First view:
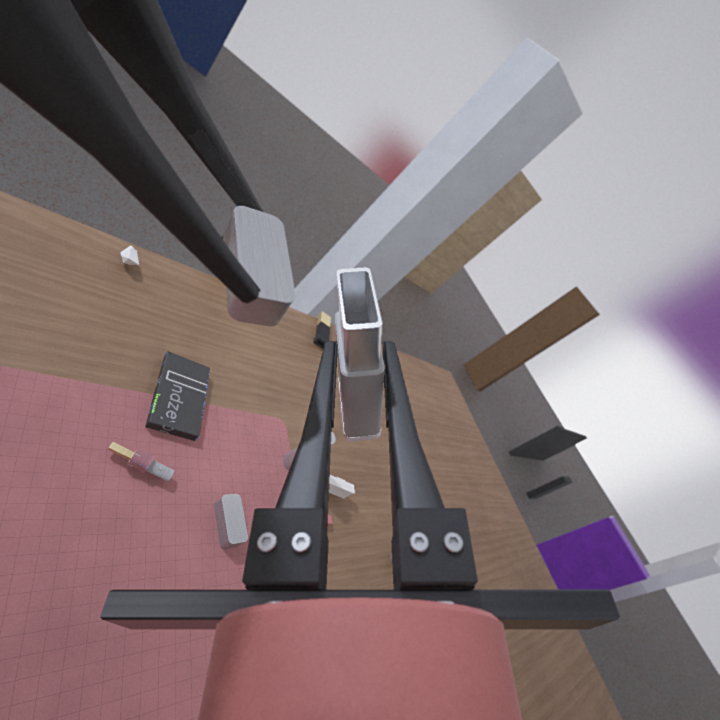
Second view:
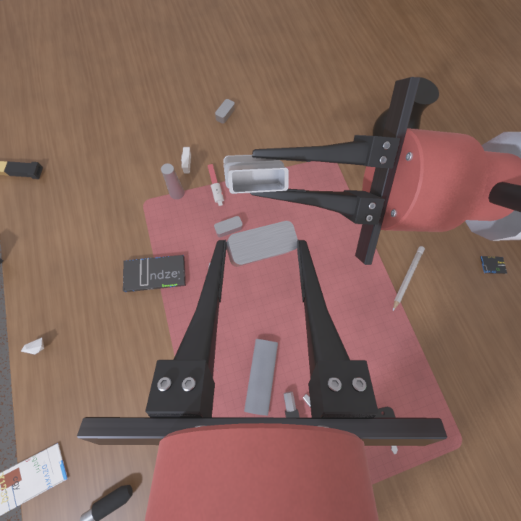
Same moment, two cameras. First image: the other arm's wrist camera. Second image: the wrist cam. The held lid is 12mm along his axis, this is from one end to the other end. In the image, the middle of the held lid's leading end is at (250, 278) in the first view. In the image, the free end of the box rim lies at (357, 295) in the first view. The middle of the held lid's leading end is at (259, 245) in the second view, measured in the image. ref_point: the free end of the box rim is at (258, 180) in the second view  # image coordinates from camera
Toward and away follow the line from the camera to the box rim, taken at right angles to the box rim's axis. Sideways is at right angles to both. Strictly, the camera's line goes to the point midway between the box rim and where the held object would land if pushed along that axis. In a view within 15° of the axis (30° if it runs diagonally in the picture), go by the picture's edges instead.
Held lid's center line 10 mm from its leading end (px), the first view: (261, 257)
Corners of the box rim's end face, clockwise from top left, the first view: (336, 269), (369, 267), (382, 326), (343, 329)
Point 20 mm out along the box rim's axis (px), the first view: (357, 242)
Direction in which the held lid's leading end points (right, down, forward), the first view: [-0.52, 0.51, 0.69]
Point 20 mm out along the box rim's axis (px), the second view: (263, 187)
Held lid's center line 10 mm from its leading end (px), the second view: (263, 242)
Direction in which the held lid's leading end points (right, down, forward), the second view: [-0.23, 0.12, 0.97]
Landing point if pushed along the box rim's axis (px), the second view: (257, 240)
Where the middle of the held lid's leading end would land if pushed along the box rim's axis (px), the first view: (255, 299)
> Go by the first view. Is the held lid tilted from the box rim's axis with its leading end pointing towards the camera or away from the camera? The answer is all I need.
Away
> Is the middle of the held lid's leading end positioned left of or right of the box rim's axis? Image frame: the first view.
Left
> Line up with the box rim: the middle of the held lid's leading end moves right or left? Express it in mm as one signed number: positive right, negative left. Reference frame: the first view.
33.9
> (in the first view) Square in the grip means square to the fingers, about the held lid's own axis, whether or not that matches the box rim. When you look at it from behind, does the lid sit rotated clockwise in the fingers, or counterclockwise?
counterclockwise
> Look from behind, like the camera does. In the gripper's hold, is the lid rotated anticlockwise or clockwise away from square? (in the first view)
It's rotated anticlockwise by 17 degrees.
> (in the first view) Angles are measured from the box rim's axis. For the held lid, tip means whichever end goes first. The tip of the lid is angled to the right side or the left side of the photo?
It is angled to the left side.
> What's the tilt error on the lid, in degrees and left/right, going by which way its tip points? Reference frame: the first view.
30° left
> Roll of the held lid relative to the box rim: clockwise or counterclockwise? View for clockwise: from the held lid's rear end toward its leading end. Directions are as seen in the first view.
Counterclockwise
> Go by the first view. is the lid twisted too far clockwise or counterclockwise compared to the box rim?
counterclockwise
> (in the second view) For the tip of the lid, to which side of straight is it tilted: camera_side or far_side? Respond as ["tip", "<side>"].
["tip", "far_side"]
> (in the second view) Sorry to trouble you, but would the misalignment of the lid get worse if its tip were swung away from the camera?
Yes
